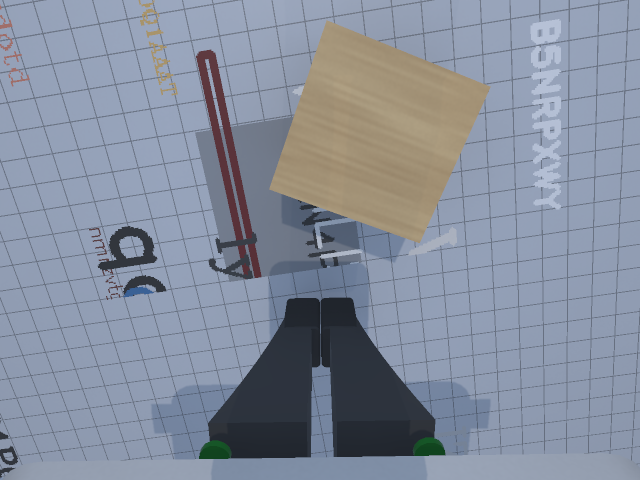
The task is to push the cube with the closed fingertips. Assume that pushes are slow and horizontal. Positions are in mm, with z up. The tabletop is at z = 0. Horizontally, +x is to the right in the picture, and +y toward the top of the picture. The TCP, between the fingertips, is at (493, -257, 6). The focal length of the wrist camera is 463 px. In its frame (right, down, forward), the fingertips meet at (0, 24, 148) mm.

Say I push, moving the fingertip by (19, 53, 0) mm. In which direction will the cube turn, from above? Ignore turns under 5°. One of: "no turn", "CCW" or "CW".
CCW
